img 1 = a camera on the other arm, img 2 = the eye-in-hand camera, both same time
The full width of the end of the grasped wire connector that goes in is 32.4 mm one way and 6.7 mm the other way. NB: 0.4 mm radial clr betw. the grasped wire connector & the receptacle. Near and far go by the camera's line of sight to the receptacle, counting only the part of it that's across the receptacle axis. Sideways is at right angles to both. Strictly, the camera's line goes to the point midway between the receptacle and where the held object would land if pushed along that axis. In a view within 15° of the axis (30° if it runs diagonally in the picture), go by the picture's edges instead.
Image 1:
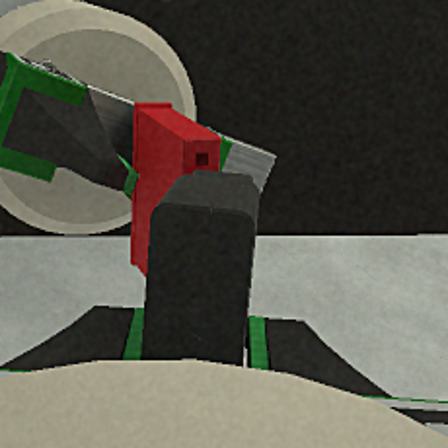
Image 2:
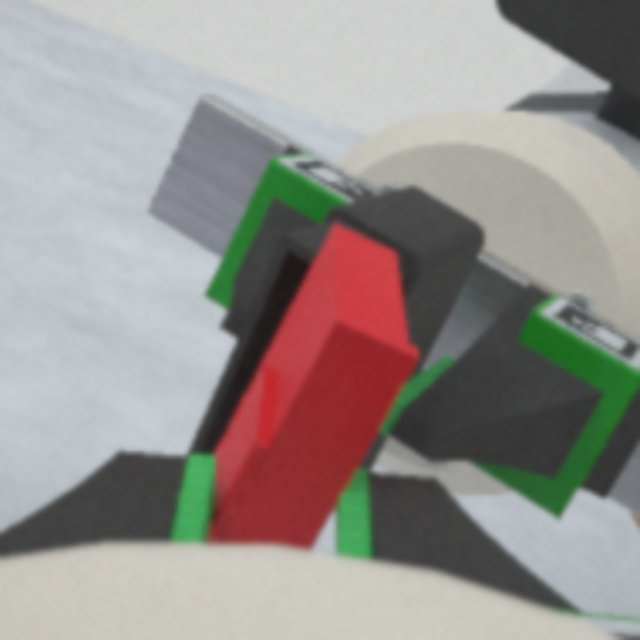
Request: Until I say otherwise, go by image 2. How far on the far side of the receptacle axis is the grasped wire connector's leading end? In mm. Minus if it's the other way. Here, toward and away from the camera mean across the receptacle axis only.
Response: -8

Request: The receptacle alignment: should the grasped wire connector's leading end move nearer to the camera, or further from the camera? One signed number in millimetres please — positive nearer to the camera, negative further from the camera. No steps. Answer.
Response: -8

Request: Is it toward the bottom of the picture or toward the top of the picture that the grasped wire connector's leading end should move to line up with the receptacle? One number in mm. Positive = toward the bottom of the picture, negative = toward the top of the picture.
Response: 1

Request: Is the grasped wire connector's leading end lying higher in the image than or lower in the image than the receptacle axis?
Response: higher

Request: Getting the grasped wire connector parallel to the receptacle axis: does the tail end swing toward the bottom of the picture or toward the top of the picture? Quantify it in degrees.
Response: up, 21°

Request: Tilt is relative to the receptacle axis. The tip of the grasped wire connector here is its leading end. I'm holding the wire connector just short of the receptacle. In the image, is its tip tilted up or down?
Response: Up

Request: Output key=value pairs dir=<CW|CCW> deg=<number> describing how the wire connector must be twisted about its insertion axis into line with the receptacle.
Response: dir=CCW deg=3

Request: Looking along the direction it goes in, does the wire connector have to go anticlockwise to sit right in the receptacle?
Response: Yes

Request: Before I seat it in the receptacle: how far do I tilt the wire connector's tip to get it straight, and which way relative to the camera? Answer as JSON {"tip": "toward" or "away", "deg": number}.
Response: {"tip": "toward", "deg": 20}

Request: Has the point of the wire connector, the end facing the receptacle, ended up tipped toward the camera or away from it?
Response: Away from it

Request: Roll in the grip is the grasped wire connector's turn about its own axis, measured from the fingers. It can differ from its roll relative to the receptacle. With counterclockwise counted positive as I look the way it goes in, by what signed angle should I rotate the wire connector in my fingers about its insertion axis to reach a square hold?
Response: 21°

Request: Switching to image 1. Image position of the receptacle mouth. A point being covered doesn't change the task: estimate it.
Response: (214, 275)

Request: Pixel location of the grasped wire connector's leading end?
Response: (198, 230)

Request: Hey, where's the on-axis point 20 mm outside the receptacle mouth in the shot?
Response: (224, 242)

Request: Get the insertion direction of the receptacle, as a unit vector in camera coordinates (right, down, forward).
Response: [-0.09, 0.18, -0.98]

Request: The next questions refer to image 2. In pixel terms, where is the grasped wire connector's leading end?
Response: (293, 372)

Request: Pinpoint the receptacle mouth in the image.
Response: (257, 398)

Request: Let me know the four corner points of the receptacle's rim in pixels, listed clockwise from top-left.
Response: (287, 249), (345, 286), (228, 539), (177, 500)

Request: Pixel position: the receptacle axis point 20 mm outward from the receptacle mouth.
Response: (147, 453)

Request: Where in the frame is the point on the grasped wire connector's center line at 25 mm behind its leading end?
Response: (284, 495)

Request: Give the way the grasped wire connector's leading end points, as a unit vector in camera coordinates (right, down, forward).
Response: [0.02, -0.28, 0.96]

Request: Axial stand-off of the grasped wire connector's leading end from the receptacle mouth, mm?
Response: 3 mm

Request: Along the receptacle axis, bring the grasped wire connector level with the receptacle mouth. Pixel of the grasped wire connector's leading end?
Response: (307, 365)

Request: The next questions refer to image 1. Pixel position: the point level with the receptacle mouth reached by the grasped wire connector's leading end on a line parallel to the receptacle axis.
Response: (196, 234)

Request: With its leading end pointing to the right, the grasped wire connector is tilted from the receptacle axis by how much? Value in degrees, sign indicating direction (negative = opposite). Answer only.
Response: 28

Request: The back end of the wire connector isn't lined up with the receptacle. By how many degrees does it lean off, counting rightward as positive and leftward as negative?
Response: -28°
